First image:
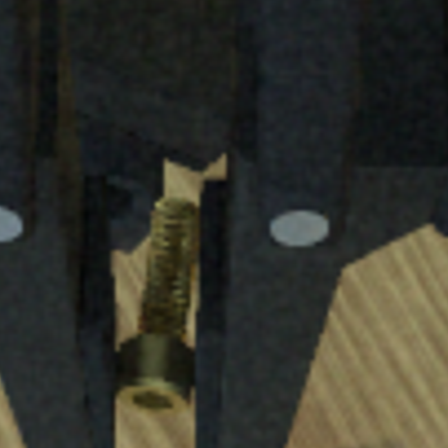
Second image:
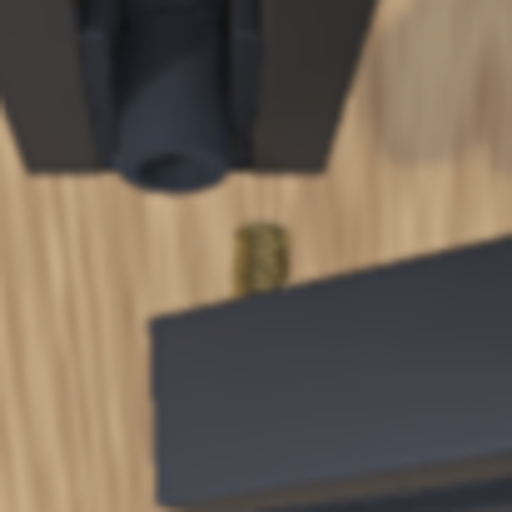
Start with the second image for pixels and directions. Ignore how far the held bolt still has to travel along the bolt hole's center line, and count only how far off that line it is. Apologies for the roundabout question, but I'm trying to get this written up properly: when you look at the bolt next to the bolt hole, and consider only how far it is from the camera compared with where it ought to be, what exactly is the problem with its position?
It's too far from the camera
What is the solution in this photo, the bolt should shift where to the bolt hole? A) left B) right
A
